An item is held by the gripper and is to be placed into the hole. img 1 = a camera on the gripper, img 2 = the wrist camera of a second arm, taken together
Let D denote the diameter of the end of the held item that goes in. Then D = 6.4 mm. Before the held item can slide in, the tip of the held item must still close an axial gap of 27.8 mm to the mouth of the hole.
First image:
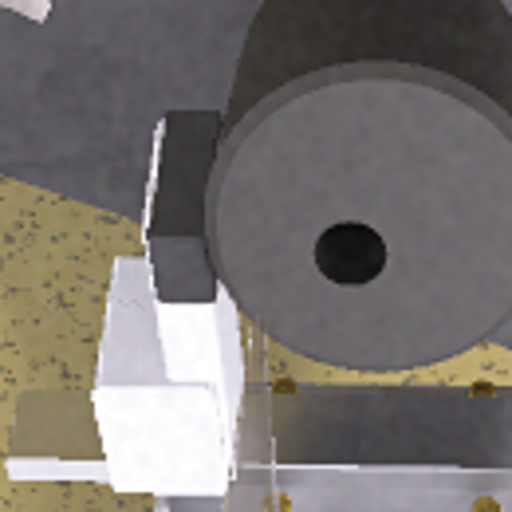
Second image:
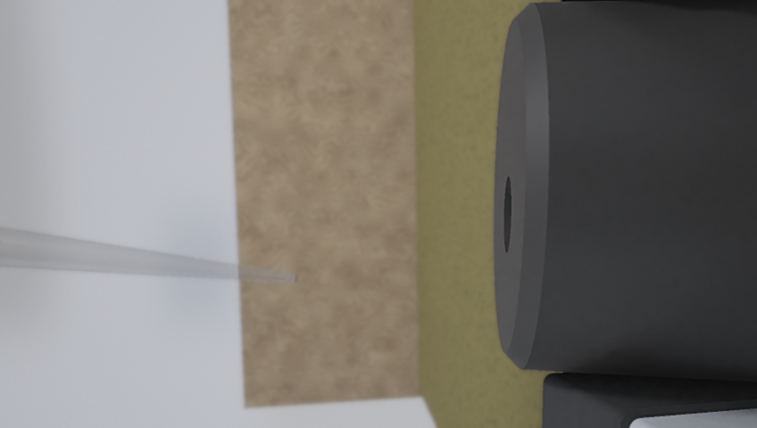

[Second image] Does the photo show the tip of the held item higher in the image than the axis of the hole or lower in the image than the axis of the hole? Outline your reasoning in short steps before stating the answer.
Leading end at (296, 278), hole at (507, 214)
Gap along the axis ≈ 27.8 mm
Pushed straight in, it lands at (501, 286)
Its miss has a component of 71.7 px down in the image
Scale that way ≈ 7.83 px/mm
Offset = 71.7 / 7.83 = 9.2 mm
=> lower
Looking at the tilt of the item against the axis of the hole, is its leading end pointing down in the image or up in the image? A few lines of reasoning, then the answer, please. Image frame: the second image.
Leading end at (296, 278)
30 mm back along its center line: (97, 257)
If it were straight, that would be at (93, 271)
The difference has a component of 13.8 px up in the image
At about 6.93 px/mm, that's 13.8 / 6.93 = 2.0 mm
Its rear end leans asin(2.0 / 30) = 4° that way, so its leading end points down in the image
=> down
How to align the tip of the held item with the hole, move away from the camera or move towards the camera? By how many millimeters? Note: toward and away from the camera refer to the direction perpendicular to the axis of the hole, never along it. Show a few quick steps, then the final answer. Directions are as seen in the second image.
The second image: leading end at (296, 278), hole at (507, 214)
The first image: leading end at (258, 320), hole at (350, 254)
Let g be the gap along the axis, d the offset away from the second image's camera, and s the offset downward in the second image
s ≈ 9.2 mm
In the second image it looks 28.3 mm out along the axis: 1.0 g + 0.09 d - 0.01 s = 28.3
In the first image it looks 8.2 mm out along the axis: 0.46 g - 0.88 d + 0.13 s = 8.2
Solving: g = 27.8 mm, d = 6.6 mm
=> towards, 6.6 mm
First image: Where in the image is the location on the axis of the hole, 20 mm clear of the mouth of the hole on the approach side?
(345, 331)
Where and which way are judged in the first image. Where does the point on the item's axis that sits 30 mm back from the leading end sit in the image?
(252, 464)
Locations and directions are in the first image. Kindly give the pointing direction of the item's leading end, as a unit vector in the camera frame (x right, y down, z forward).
[0.03, -0.40, 0.92]
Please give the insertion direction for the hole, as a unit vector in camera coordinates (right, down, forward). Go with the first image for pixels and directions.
[0.09, -0.43, 0.90]
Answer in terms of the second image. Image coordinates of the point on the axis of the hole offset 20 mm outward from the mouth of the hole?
(346, 210)
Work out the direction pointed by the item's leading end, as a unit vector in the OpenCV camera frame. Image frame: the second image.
[0.98, 0.09, -0.15]
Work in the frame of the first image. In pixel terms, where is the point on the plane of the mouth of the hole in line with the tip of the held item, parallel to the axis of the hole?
(275, 213)
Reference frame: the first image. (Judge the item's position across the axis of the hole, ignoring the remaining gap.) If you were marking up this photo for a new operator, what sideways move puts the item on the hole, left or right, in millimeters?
Right, 10.3 mm
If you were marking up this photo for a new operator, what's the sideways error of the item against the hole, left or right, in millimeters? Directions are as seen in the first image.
Left, 10.3 mm
